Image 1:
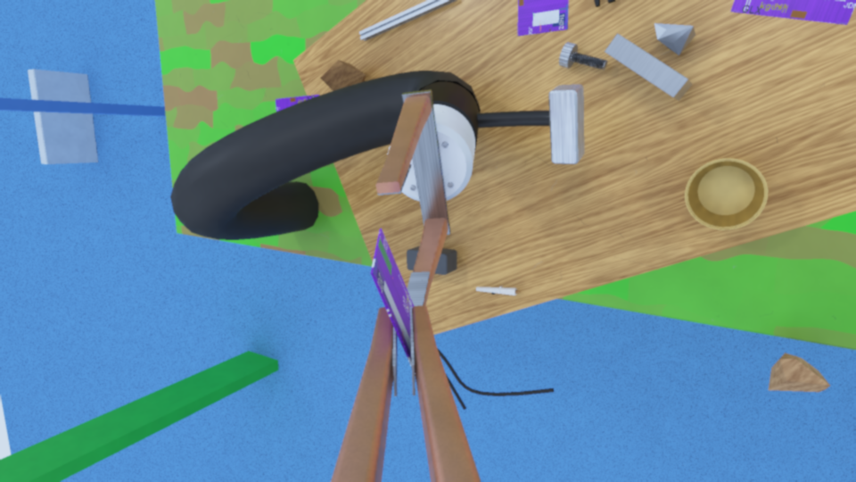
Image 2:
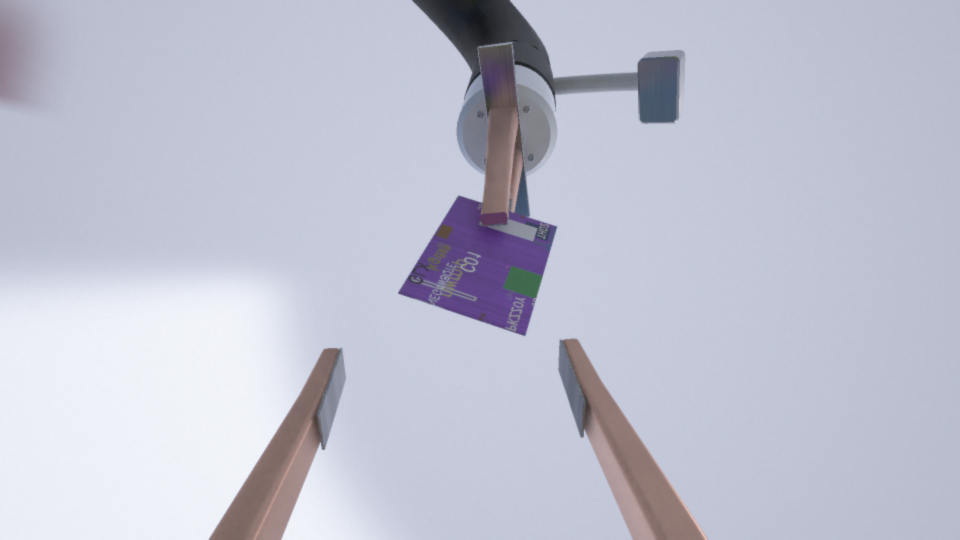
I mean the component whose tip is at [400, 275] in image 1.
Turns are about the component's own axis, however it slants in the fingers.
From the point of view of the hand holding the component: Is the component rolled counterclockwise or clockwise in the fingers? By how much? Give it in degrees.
Counterclockwise, 20 deg
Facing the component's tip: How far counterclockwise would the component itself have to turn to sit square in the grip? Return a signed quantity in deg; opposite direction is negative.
20
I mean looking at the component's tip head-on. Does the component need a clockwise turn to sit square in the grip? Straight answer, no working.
No
